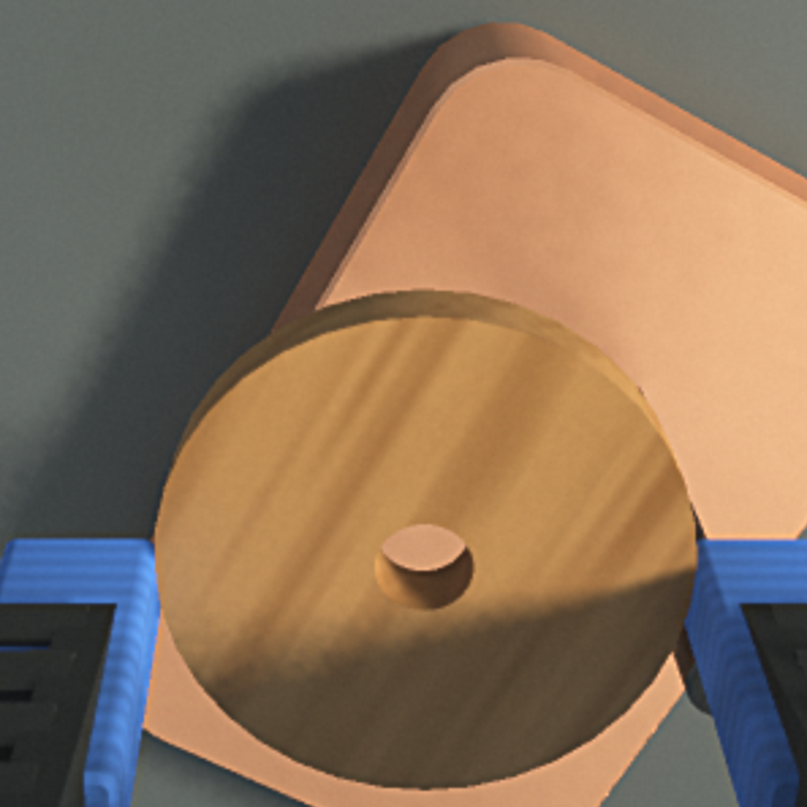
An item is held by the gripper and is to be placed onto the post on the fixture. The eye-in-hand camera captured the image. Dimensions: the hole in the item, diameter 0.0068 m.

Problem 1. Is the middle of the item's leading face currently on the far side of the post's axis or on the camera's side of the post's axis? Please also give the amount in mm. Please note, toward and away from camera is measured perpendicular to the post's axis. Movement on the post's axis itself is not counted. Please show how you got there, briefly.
Leading end at (422, 529), post at (726, 683)
Gap along the axis ≈ 0.7 mm
Pushed straight on, it lands at (422, 524)
Its miss has a component of 225.6 px towards the camera
Scale that way ≈ 11.59 px/mm
Offset = 225.6 / 11.59 = 19.5 mm
Final answer: 19.5 mm to the camera's side

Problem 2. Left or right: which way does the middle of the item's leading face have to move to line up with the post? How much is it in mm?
18.7 mm right

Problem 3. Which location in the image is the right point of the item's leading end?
(677, 470)

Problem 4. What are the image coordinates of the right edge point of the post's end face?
(766, 673)

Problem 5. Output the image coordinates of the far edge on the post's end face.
(733, 715)

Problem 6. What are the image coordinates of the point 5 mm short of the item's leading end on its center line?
(424, 566)

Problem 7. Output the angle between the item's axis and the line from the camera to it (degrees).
30

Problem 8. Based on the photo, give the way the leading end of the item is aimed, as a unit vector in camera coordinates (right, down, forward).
[0.02, -0.35, 0.94]

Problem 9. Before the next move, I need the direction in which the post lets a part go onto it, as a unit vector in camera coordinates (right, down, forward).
[-0.01, -0.35, 0.94]

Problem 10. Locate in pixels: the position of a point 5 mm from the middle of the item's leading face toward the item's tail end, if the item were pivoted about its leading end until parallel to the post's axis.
(426, 566)

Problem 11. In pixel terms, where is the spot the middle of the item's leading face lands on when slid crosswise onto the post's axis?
(728, 688)
